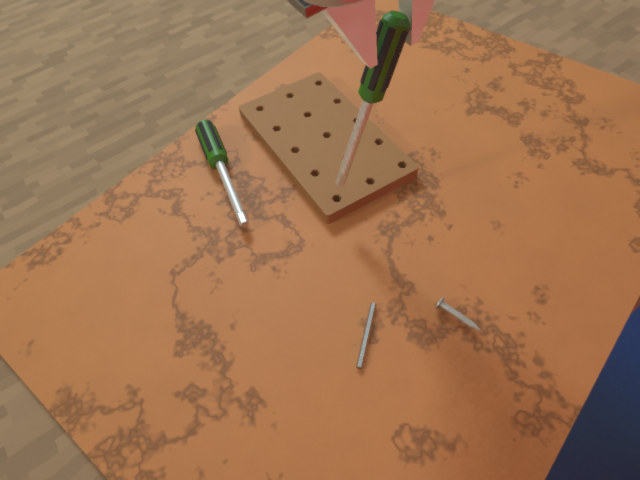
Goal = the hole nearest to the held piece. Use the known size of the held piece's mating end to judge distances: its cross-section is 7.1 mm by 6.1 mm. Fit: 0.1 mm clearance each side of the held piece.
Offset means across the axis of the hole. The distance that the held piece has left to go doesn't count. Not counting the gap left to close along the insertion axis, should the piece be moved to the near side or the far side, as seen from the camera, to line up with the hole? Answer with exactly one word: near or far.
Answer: far
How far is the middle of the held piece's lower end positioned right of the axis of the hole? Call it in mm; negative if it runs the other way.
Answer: +3
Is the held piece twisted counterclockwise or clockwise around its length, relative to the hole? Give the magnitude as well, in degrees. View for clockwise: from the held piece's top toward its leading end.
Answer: Unclear from this view: somewhere between 28.0° clockwise and 5.0° counterclockwise. I'd look again from closer, or from another side.
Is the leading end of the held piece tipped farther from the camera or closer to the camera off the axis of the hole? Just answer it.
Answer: Closer
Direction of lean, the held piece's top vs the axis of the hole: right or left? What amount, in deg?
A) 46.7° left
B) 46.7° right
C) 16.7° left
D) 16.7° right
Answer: D
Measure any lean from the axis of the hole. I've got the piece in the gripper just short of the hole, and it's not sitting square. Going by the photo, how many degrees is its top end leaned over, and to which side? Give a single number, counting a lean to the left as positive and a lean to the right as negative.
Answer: -16.7°
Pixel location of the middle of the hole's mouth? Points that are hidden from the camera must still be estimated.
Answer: (336, 198)
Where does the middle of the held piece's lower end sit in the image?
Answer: (339, 183)
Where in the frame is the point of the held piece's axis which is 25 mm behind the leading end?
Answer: (349, 155)
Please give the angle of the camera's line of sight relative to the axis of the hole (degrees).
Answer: 40.1
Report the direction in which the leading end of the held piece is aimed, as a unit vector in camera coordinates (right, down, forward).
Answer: [-0.24, 0.69, 0.68]
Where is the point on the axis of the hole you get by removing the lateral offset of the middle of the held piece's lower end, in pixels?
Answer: (336, 179)
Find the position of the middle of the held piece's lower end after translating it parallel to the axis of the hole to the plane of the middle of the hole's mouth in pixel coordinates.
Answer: (340, 202)
